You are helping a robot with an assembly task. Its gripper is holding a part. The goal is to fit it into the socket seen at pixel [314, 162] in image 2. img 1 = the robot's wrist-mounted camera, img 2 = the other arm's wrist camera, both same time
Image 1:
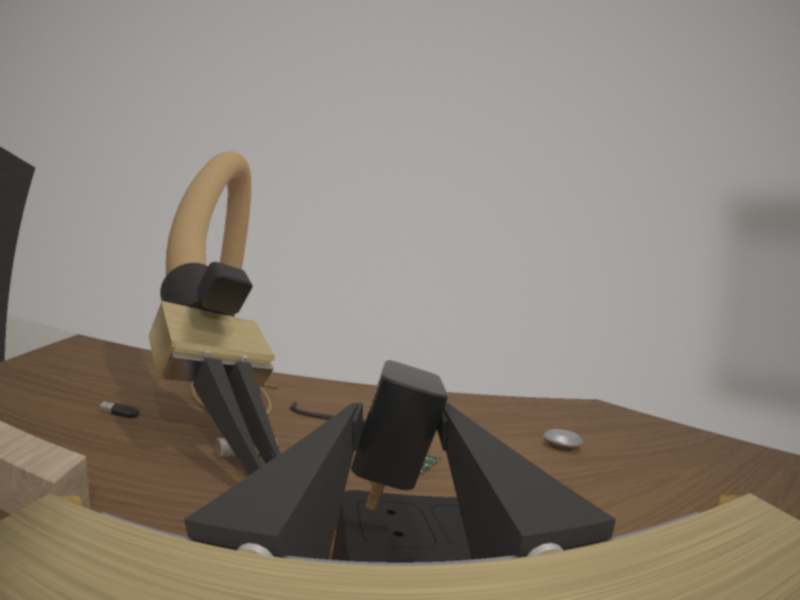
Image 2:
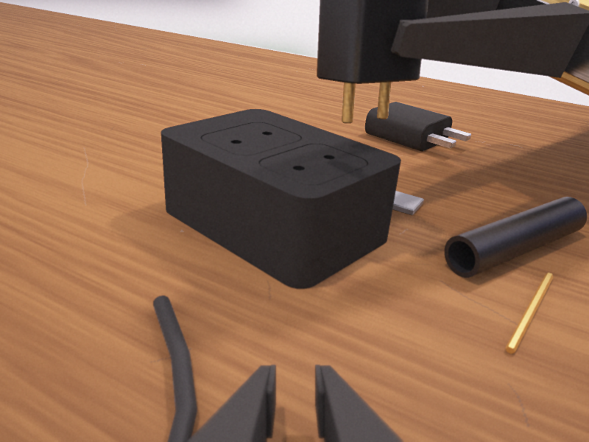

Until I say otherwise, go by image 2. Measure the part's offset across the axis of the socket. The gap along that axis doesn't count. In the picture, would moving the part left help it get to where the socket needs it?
Yes

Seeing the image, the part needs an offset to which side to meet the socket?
The left

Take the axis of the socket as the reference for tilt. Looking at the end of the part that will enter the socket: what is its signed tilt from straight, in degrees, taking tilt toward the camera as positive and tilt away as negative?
7°

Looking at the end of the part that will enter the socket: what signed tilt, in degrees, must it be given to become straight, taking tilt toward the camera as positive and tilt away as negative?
-7°

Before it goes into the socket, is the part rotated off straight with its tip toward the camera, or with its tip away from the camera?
It's rotated with its tip toward the camera.

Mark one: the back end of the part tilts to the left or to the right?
left

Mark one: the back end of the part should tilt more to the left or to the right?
right
